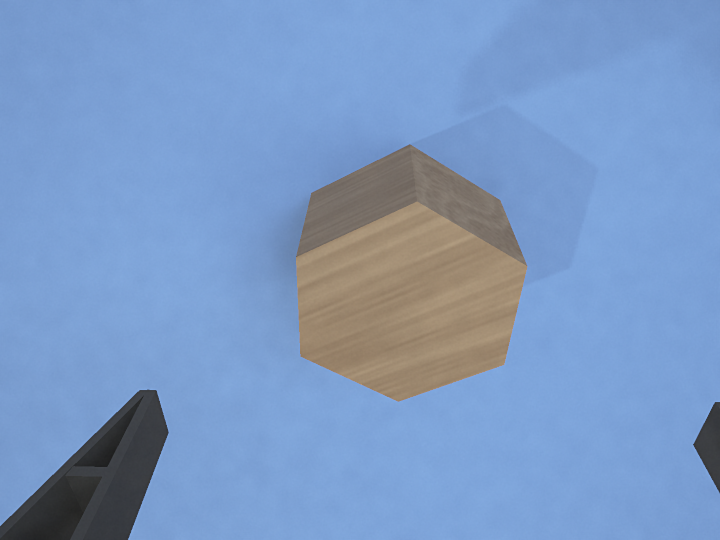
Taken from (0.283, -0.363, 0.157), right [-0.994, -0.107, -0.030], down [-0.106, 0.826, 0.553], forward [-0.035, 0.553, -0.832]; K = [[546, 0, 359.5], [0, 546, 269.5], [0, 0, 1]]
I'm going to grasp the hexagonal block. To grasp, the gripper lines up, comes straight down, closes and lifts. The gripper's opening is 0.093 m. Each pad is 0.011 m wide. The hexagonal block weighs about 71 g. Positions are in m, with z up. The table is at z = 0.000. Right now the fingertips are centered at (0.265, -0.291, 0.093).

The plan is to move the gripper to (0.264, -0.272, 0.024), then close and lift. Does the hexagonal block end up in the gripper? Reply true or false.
true
